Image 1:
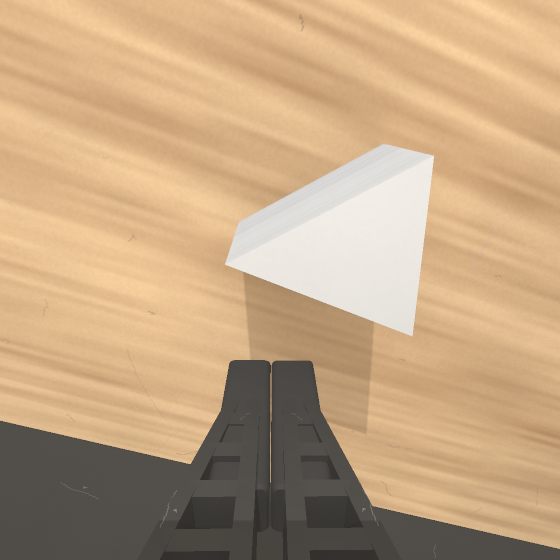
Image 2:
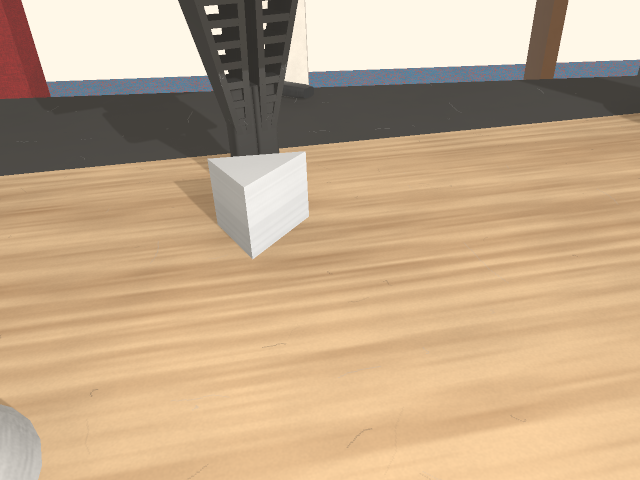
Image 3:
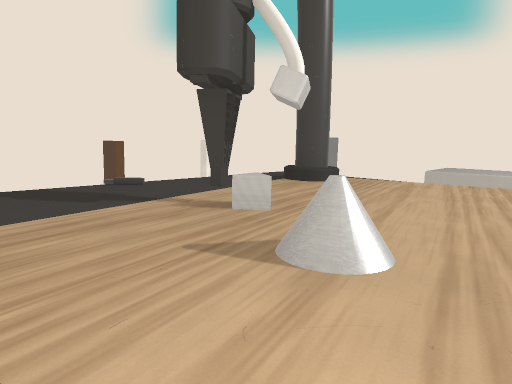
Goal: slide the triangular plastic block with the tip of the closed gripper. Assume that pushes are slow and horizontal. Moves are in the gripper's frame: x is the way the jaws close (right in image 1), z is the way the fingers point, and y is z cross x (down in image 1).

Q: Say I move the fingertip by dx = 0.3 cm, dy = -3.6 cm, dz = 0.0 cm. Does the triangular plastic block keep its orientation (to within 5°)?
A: No.

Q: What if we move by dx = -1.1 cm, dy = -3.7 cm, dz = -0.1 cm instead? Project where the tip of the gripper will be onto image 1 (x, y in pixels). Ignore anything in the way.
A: [215, 231]

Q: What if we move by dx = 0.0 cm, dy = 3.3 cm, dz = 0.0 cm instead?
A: [270, 474]
